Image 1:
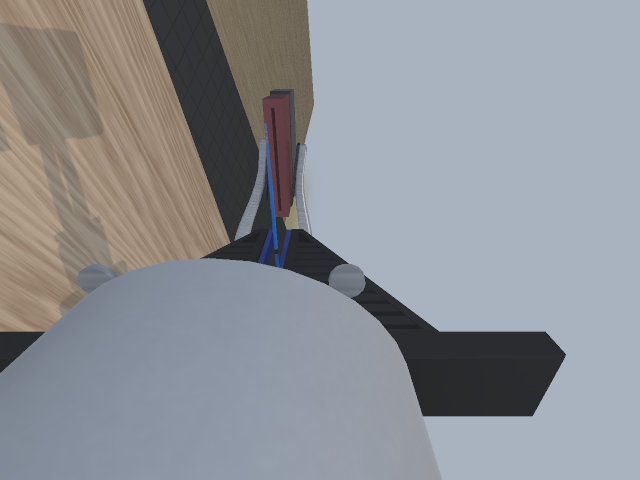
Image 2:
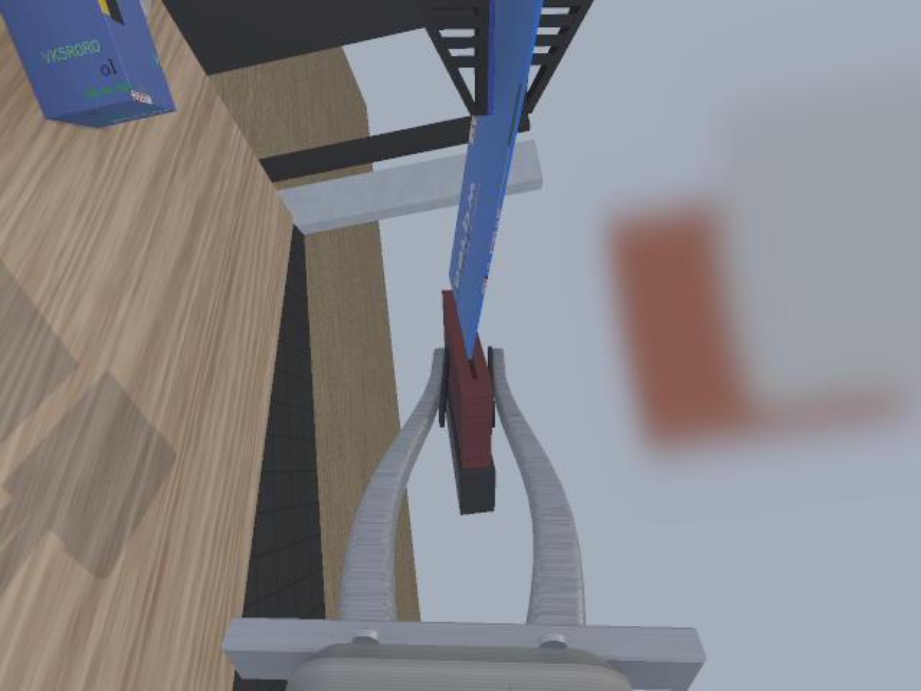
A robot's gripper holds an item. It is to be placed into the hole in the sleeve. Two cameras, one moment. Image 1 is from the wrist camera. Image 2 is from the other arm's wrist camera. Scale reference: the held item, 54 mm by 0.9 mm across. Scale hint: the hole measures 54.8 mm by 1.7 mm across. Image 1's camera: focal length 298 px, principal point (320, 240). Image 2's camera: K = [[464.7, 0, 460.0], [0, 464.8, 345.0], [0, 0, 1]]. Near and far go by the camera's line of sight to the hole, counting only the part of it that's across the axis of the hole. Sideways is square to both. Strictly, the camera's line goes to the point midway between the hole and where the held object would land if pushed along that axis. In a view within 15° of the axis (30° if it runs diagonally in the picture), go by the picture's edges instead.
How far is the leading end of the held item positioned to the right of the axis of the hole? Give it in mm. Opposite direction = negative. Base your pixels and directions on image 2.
-1.7

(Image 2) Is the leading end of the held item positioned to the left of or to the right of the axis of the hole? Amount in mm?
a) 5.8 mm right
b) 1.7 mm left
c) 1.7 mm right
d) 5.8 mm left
b

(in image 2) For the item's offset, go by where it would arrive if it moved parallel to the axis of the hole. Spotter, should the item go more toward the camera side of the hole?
No

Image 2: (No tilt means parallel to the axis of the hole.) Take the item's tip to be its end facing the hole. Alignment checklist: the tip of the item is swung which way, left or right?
left

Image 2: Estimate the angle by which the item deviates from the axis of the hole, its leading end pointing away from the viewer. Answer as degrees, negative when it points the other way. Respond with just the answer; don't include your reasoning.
-1

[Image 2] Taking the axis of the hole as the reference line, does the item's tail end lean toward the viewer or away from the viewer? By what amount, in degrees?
1 degree away
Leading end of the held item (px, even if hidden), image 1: (270, 179)
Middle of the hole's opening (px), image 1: (276, 163)
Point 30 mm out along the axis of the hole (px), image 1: (268, 181)
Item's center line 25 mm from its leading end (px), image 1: (271, 197)
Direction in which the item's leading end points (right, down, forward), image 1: [-0.17, -0.49, 0.86]
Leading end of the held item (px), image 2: (458, 311)
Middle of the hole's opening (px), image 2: (463, 330)
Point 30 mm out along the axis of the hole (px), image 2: (462, 250)
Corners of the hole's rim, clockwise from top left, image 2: (452, 294), (457, 294), (477, 377), (472, 378)
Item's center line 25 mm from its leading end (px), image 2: (470, 239)
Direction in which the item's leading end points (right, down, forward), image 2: [-0.15, 0.82, 0.55]
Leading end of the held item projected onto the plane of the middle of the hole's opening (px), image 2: (458, 339)
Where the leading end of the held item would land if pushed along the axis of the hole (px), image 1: (273, 173)

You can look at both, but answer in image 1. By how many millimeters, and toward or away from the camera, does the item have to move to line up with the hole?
5.6 mm toward the camera.

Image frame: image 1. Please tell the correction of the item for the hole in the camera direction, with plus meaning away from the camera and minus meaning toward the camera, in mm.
-5.6 mm
